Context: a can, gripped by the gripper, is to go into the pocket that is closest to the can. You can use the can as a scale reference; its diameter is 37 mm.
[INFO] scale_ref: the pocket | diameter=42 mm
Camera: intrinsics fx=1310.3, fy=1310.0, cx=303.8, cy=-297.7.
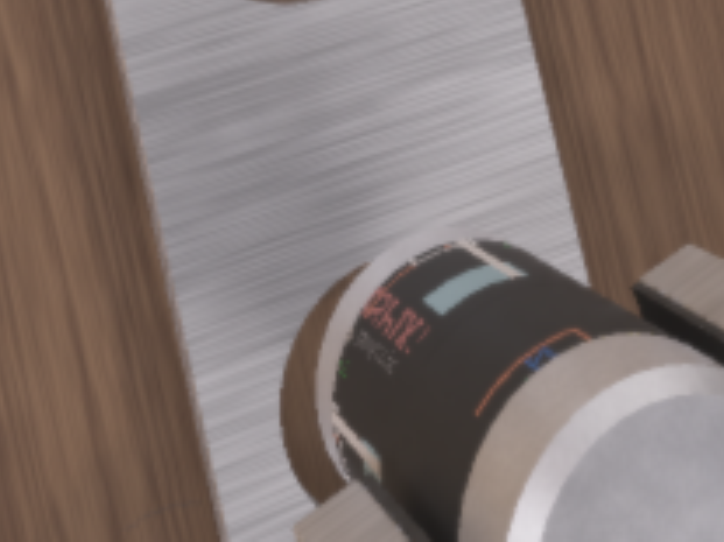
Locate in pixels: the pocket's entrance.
[408, 392]

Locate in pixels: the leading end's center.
[440, 366]

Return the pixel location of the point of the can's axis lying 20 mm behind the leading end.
[510, 427]

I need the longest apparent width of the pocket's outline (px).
291

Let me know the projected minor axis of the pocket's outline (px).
244

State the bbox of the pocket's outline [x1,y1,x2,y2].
[280, 251, 527, 539]

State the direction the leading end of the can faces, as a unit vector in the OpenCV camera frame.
[-0.32, 0.11, 0.94]

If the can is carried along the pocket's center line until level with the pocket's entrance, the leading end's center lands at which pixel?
[362, 301]

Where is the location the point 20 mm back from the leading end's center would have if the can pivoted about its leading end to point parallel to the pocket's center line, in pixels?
[507, 422]

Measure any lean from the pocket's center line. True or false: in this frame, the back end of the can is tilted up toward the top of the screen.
False

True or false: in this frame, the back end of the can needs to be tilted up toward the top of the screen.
True

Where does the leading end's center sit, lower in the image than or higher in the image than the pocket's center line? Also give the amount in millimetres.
14 mm higher
